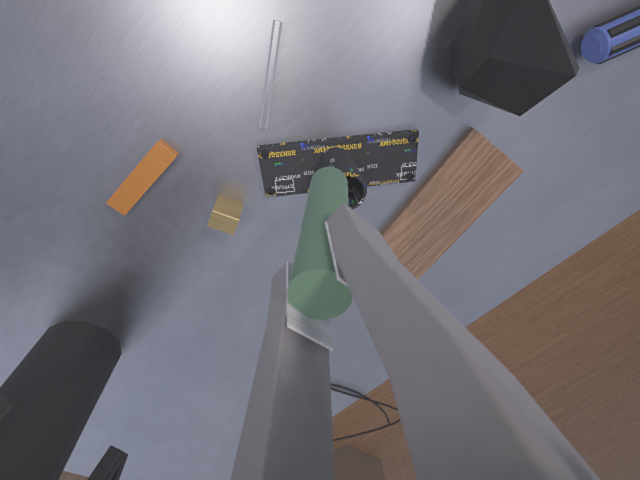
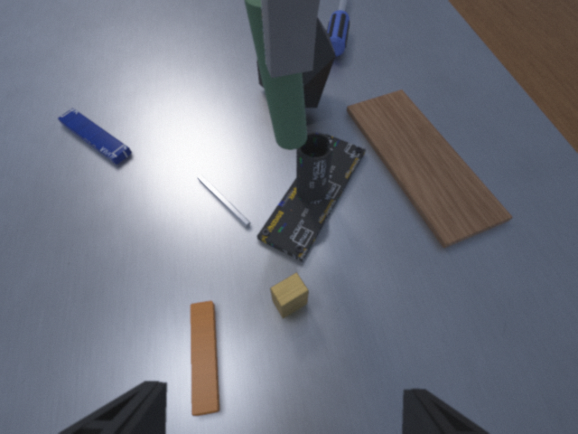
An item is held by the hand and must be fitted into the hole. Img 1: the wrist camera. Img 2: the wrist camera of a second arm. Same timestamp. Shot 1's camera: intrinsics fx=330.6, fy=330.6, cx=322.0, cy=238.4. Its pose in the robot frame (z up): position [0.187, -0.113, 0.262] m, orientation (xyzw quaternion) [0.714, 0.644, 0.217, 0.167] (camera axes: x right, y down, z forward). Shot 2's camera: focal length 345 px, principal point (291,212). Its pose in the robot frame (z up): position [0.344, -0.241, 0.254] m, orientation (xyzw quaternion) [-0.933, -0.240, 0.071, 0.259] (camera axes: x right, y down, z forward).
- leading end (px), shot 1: (329,184)
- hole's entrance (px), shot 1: (346,192)
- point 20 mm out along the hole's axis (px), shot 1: (352,205)
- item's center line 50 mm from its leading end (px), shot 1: (325,224)
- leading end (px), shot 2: (291,136)
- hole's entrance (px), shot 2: (314,145)
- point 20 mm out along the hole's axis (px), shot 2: (316,124)
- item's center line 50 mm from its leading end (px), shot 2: (282,80)
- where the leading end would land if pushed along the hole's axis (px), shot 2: (291,150)
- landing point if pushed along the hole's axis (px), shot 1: (326,176)
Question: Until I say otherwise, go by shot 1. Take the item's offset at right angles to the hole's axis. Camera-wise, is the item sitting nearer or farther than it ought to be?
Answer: nearer
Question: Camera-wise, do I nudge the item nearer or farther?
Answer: farther
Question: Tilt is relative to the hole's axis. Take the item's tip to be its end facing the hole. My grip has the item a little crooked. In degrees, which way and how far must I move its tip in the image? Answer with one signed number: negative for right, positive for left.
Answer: 8°
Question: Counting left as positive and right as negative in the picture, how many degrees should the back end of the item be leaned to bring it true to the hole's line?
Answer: -8°
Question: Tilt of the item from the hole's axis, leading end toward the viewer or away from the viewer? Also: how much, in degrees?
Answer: away, 3°
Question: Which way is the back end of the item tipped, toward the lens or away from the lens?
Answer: Toward the lens
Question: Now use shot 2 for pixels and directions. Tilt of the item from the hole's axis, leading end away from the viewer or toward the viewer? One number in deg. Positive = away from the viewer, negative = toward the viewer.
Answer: 7
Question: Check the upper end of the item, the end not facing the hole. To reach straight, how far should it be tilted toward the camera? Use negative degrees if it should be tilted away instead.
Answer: -7°
